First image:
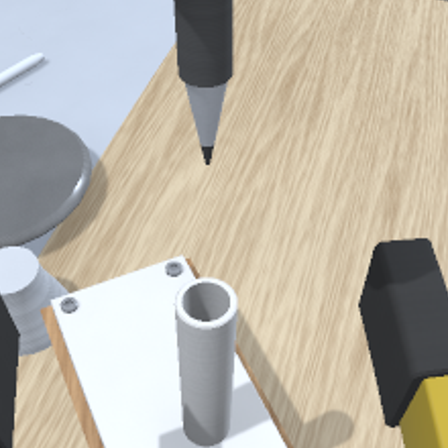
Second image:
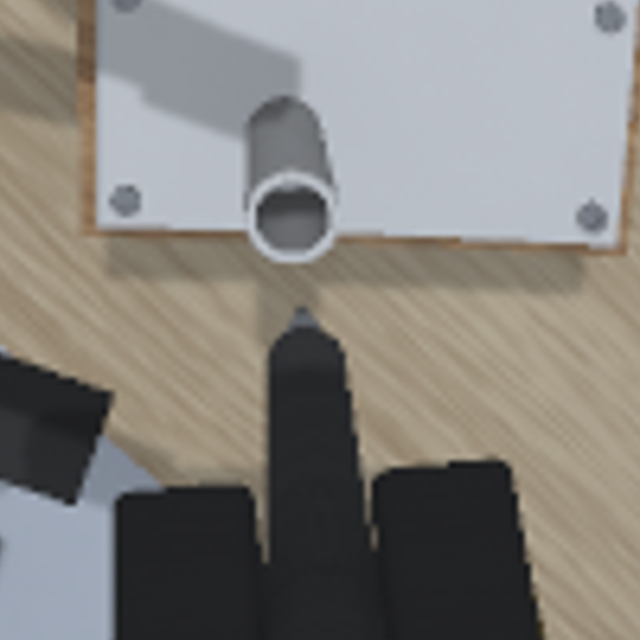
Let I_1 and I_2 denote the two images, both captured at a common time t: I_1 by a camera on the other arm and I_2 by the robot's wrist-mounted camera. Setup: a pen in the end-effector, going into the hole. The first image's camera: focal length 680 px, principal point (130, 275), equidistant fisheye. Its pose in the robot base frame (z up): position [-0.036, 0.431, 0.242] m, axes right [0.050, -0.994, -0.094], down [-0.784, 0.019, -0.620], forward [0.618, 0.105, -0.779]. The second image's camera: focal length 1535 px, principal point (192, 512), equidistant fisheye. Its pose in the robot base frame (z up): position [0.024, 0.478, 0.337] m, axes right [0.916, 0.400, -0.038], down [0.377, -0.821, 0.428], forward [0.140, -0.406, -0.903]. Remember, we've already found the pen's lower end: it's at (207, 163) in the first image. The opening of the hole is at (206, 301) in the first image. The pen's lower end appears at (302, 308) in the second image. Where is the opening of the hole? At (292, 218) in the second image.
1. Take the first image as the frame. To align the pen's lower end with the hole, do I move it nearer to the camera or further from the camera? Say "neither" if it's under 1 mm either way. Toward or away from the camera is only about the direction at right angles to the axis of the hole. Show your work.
The first image: leading end at (207, 163), hole at (206, 301)
The second image: leading end at (302, 308), hole at (292, 218)
Let g be the gap along the axis, d the offset away from the first image's camera, and s the offset to the right in the first image
s ≈ 0.7 mm
In the first image it looks 24.2 mm out along the axis: 0.59 g + 0.81 d = 24.2
In the second image it looks 0.1 mm across the axis (right is positive): 0.86 d - 0.51 s = 0.1
Solving: g = 40.3 mm, d = 0.5 mm
Answer: neither

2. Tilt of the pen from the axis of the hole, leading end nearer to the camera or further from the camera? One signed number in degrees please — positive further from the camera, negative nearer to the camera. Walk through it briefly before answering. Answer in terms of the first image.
Leading end at (207, 163)
30 mm back along its center line: (204, 14)
If it were straight, that would be at (203, 13)
The difference has a component of 0.5 px nearer to the camera
At about 3.31 px/mm, that's 0.5 / 3.31 = 0.2 mm
Its rear end leans asin(0.2 / 30) = 0° that way
Answer: 0
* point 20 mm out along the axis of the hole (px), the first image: (205, 241)
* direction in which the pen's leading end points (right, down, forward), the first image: [0.09, 0.62, 0.78]
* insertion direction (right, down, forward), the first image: [0.09, 0.62, 0.78]
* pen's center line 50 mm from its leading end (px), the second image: (314, 479)
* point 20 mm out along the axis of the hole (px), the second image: (296, 255)
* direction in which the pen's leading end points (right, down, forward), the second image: [0.04, -0.43, 0.90]
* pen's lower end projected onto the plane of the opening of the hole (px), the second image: (293, 224)
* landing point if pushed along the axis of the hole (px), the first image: (209, 299)

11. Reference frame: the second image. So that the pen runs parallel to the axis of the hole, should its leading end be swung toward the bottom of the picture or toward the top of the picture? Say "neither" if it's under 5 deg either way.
neither
